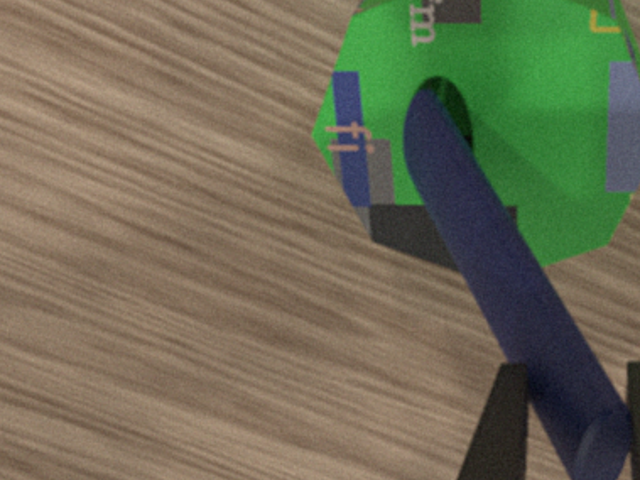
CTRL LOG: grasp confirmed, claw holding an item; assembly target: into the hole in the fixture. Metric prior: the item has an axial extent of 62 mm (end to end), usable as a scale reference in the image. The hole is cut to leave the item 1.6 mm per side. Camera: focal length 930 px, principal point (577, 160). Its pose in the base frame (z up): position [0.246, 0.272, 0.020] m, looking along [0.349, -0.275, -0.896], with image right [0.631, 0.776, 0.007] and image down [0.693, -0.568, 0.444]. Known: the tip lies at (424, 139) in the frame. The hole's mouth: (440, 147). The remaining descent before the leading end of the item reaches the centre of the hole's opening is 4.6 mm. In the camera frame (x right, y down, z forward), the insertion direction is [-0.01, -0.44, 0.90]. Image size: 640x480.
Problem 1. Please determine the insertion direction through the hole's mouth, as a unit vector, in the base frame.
[0.00, 0.00, -1.00]
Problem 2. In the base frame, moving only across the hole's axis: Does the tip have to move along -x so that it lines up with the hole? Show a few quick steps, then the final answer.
Move right ≈ 2.9 mm, along [0.85, 0.53, 0.00]
Move farther from the camera ≈ 2.8 mm, along [0.53, -0.85, 0.00]
x: 2.9 × 0.85 + 2.8 × 0.53 = 3.9 mm
So: no
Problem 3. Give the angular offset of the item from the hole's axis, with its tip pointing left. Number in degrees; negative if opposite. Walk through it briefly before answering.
Tip at (424, 139)
50 mm back along its center line: (560, 379)
If it were straight, that would be at (363, 324)
The difference has a component of 212.0 px right
At about 8.14 px/mm, that's 212.0 / 8.14 = 26.0 mm
Its tail end leans asin(26.0 / 50) = 31° that way, so its tip points left
So: 31
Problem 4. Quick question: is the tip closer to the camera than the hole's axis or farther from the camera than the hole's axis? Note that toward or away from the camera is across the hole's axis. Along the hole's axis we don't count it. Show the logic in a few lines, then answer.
Tip at (424, 139), hole at (440, 147)
Gap along the axis ≈ 4.6 mm
Pushed straight in, it lands at (428, 128)
Its miss has a component of 14.7 px closer to the camera
Scale that way ≈ 5.33 px/mm
Offset = 14.7 / 5.33 = 2.8 mm
So: closer
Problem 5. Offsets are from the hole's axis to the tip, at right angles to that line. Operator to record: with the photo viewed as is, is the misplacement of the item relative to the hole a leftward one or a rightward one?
Leftward
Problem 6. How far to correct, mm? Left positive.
-2.9 mm
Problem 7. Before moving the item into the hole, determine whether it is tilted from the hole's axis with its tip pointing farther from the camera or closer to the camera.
closer
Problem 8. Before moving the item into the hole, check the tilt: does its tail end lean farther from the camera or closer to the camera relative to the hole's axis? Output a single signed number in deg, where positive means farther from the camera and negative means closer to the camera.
9
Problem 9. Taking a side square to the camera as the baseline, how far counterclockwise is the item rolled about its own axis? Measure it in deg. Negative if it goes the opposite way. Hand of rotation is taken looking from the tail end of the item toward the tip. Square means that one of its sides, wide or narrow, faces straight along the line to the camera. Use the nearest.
-19
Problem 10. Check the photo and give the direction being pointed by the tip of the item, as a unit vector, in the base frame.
[-0.51, -0.16, -0.84]
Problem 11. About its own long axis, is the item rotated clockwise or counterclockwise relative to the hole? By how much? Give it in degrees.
2 degrees counterclockwise
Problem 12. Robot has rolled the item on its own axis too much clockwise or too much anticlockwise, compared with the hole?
anticlockwise
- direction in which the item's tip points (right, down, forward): [-0.46, -0.64, 0.62]
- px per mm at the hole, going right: 6.0
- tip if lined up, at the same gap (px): (437, 159)
